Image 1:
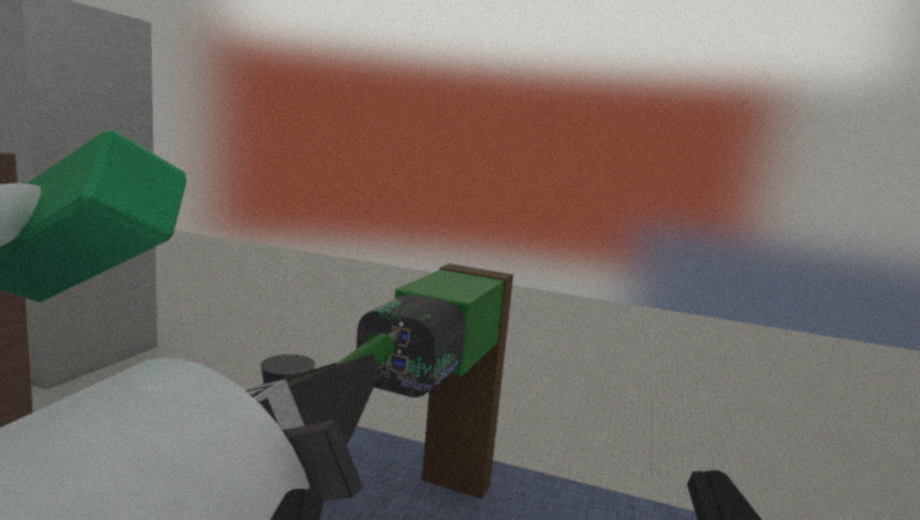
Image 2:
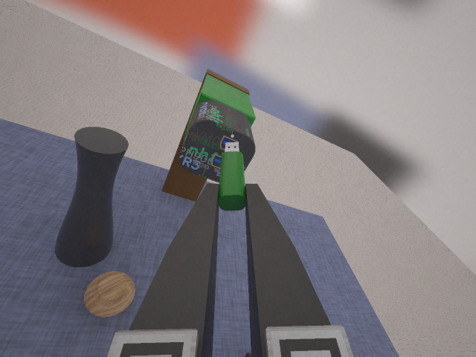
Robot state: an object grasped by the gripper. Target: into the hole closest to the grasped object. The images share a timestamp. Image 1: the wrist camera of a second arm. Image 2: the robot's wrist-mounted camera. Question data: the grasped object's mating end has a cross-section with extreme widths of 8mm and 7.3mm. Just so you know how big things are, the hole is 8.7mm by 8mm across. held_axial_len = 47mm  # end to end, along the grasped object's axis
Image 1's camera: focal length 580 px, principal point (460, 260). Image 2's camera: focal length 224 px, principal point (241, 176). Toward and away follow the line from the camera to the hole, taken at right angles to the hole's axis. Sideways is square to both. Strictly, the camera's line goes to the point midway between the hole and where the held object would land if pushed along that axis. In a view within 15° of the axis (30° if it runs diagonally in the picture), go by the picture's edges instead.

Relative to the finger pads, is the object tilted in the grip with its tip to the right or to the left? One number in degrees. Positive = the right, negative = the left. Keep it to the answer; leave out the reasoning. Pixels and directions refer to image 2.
0

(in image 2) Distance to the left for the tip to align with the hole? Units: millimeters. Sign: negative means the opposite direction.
3

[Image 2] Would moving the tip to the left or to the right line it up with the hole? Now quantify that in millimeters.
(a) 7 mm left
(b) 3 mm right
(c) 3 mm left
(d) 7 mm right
c

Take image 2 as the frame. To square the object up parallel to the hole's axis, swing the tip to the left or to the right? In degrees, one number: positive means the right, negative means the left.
-2

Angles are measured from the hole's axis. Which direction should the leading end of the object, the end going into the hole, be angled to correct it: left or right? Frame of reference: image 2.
left

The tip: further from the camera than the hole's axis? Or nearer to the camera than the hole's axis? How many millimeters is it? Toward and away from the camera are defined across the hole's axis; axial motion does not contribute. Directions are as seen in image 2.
nearer, 2 mm

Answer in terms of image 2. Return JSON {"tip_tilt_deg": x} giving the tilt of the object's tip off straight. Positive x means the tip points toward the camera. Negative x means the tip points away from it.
{"tip_tilt_deg": 4}

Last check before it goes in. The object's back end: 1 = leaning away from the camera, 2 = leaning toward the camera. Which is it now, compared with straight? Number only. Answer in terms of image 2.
1

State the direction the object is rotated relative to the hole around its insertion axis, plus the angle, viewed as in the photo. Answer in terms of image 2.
counterclockwise, 29°

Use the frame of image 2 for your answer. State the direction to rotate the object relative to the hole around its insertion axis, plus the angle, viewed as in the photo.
clockwise, 29°
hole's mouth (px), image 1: (400, 336)
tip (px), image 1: (395, 335)
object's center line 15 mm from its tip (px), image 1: (380, 347)
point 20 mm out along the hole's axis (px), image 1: (381, 348)
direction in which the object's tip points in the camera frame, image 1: [0.37, -0.24, 0.90]
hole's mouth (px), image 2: (228, 144)
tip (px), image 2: (232, 147)
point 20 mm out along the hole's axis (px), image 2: (228, 160)
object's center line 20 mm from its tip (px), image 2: (232, 167)
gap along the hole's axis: 8 mm
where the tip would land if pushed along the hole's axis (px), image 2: (232, 141)
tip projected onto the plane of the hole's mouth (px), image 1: (403, 331)

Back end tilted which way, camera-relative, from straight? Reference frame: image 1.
Away from the camera.

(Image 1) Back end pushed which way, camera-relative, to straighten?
Toward the camera.
